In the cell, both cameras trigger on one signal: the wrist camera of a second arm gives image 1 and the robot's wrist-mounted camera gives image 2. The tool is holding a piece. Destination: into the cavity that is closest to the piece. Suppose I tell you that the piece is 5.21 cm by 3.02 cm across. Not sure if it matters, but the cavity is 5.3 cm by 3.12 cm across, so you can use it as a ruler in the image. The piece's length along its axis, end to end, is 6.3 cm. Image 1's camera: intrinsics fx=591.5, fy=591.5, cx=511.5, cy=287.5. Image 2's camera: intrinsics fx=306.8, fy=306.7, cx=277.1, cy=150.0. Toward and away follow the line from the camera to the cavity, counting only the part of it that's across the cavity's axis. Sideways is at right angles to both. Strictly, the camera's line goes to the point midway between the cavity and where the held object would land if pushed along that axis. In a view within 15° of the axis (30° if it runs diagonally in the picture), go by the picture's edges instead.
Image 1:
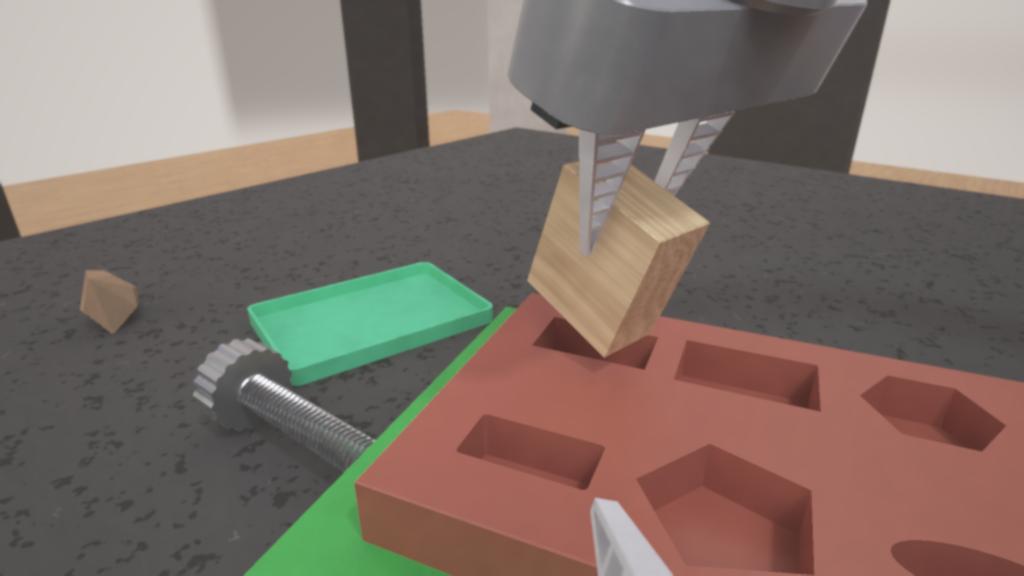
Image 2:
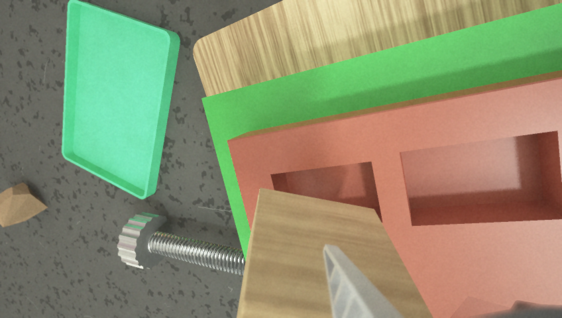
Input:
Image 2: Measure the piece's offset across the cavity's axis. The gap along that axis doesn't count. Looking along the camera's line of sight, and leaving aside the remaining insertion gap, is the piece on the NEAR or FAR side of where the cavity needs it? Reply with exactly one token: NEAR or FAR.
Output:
FAR

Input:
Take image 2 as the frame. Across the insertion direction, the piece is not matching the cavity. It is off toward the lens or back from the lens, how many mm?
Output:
Back from the lens, 7 mm.

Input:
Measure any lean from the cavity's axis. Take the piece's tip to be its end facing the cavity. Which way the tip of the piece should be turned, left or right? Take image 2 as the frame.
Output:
It should be turned to the right.

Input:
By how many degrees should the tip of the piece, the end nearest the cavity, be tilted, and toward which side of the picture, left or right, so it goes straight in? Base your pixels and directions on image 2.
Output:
21° to the right

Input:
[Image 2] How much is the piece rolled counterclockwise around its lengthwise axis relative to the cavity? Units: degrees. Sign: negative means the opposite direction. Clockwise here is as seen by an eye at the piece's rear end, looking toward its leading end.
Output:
-27

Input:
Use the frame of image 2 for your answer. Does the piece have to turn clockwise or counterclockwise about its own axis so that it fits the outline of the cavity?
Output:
counterclockwise
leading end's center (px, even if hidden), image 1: [587, 307]
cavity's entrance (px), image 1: [595, 341]
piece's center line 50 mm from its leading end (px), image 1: [624, 218]
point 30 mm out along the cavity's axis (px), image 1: [599, 283]
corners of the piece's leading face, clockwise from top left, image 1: [528, 281], [573, 264], [648, 333], [603, 357]
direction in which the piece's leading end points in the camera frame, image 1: [-0.21, 0.73, 0.65]
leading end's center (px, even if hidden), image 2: [309, 226]
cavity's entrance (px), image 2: [323, 197]
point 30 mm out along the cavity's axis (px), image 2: [308, 223]
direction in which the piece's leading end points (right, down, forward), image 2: [0.01, -0.34, 0.94]
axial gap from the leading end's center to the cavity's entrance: 20 mm
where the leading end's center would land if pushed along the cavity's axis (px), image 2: [319, 208]
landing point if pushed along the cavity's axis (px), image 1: [585, 345]

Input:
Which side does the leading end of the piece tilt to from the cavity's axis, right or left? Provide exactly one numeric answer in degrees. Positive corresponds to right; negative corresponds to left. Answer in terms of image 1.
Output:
-15

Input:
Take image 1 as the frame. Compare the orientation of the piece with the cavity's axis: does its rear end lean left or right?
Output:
right
